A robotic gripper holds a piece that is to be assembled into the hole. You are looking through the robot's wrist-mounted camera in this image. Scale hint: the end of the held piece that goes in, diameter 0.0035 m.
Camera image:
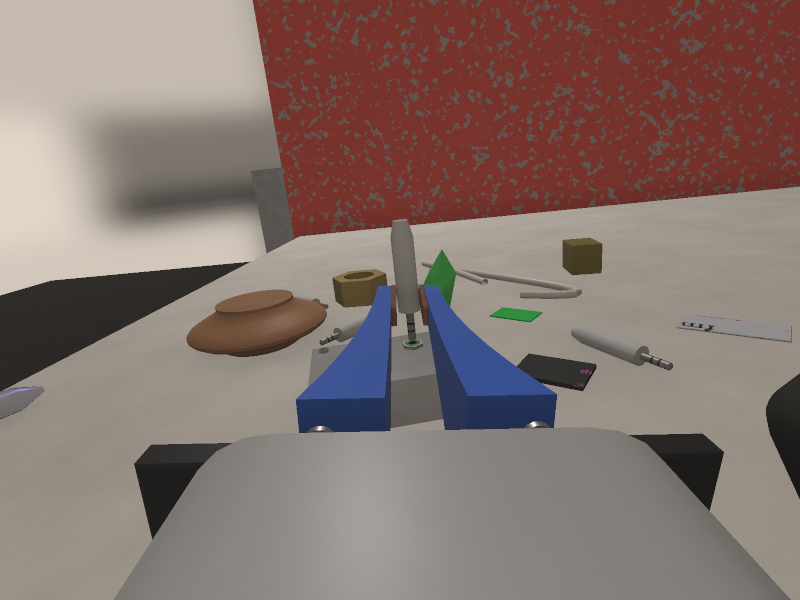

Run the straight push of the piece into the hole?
Yes. It's lined up and straight, so slide it straight in.
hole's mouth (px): [412, 342]
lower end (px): [412, 339]
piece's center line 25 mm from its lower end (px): [406, 286]
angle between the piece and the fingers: 91 degrees
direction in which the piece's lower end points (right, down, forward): [0.11, 0.95, 0.28]
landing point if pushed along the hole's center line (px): [412, 342]
